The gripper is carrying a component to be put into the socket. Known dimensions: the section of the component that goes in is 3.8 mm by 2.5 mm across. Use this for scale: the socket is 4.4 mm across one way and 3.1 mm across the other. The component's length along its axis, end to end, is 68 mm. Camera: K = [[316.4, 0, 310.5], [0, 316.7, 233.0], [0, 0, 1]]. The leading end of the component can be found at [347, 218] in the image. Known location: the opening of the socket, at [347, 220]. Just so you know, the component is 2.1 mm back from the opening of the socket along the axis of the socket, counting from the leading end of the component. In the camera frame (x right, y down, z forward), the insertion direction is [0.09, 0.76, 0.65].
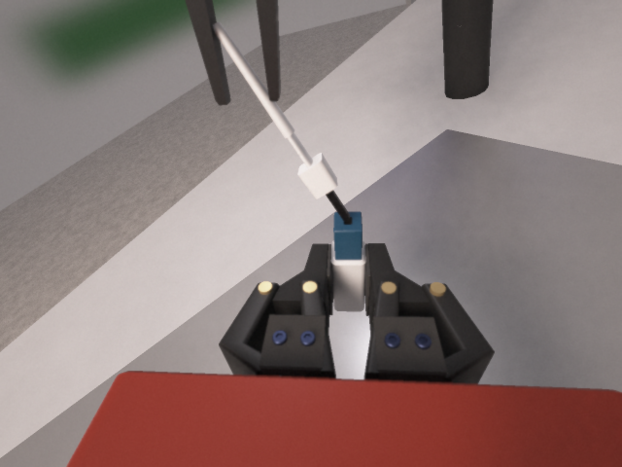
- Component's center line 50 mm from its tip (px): [258, 87]
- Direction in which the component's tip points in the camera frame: [0.56, 0.73, 0.39]
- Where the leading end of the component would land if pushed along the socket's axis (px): [347, 223]
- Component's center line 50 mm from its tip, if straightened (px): [344, 59]
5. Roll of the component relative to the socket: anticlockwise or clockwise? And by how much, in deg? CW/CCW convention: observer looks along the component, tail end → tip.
Can't tell exactly from this view: somewhere between 12° clockwise and 24° anticlockwise. A closer look or another angle would help.
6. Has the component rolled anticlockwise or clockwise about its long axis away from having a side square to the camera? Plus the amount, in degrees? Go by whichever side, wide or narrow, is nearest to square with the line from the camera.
Hard to tell from this view: somewhere between 19° clockwise and 16° anticlockwise. A closer look or another angle would help.
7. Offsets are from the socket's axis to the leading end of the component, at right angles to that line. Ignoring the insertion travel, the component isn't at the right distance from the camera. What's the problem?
It's too close to the camera.
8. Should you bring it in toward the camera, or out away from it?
Out away from it
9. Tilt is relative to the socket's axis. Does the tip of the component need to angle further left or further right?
Further left
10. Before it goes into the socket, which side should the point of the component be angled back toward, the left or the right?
It should be angled back toward the left.
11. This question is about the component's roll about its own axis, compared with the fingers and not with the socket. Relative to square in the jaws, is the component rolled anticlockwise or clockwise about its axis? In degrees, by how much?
Hard to tell from this view: probably between 32° clockwise and 3° anticlockwise. A closer look or another angle would help.
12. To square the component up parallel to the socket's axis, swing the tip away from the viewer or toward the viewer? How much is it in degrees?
Away, 10°
